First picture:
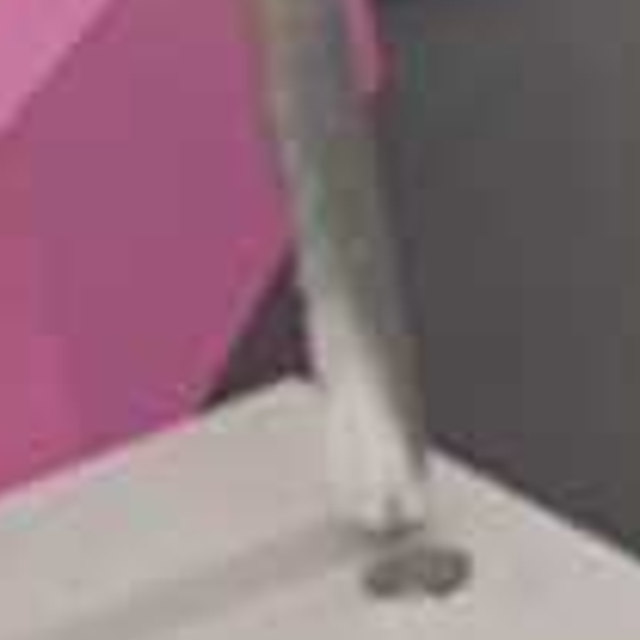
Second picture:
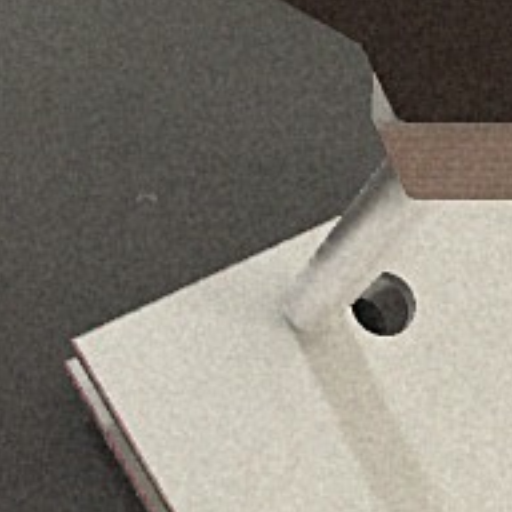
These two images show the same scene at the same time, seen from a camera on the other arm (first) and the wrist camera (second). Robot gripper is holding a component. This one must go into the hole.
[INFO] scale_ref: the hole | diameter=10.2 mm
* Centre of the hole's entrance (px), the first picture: x=415, y=574
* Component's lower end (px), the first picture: x=389, y=505
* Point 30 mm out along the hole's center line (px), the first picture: x=358, y=235
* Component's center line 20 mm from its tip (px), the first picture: x=347, y=286
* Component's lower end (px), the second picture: x=311, y=304
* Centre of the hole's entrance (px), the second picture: x=383, y=303
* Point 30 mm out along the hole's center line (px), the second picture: x=445, y=251
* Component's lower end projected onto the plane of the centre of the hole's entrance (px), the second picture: x=309, y=306
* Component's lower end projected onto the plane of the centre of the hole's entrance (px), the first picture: x=391, y=516
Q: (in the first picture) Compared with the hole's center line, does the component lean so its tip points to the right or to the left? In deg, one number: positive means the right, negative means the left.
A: 1
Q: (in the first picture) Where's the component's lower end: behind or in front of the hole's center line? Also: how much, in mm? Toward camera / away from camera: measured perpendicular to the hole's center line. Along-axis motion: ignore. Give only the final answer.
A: 11 mm behind
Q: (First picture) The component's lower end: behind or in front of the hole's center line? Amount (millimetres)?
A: 11 mm behind
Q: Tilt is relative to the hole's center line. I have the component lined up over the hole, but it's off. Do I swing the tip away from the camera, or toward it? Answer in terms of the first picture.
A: Away from the camera.
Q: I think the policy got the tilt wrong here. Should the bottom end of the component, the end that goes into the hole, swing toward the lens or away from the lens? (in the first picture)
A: away
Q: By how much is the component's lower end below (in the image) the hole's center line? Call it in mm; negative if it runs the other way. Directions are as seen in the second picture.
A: 2
